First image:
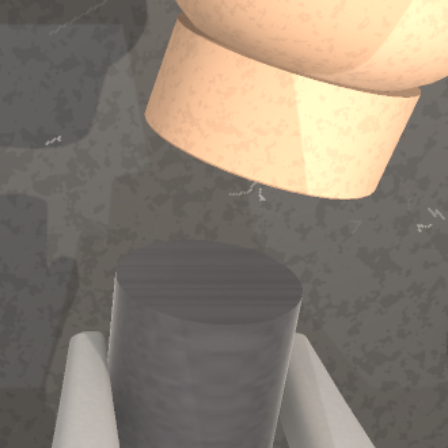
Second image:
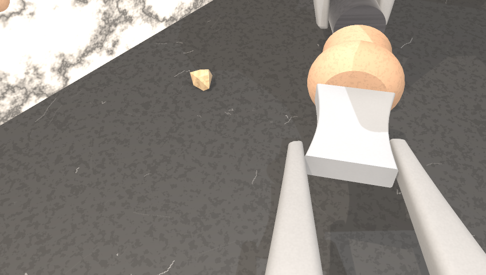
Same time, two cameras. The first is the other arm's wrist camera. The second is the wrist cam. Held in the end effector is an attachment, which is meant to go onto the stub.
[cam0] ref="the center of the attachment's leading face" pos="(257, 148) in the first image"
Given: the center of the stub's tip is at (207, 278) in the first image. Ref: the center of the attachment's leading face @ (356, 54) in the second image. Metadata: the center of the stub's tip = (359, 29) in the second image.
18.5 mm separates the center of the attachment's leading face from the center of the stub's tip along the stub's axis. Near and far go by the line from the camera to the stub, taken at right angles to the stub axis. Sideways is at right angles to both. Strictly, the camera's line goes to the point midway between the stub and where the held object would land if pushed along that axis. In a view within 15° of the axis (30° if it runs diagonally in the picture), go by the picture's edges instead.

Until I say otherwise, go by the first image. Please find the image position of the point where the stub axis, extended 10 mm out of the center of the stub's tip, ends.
(217, 213)
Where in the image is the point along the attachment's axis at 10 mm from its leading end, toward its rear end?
(286, 77)
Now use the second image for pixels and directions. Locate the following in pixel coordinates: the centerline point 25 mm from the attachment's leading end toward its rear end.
(354, 87)
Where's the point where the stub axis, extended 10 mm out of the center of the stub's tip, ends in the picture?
(363, 40)
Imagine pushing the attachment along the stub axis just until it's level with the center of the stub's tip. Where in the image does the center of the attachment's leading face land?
(349, 33)
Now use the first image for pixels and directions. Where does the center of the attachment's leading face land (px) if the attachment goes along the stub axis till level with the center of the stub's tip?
(237, 271)
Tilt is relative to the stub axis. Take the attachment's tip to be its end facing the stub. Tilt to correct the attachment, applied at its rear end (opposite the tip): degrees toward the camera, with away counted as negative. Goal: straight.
5°
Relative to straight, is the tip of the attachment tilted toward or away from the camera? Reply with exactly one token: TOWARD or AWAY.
TOWARD
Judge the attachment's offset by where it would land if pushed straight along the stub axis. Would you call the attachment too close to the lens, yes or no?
No
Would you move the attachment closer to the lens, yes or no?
Yes
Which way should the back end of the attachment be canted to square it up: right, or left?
It should be canted left.
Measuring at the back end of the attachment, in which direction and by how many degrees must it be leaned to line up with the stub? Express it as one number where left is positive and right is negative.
+13°
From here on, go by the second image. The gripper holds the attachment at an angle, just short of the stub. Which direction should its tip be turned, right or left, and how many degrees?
Left, 13 degrees
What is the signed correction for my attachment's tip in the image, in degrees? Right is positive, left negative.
-13°
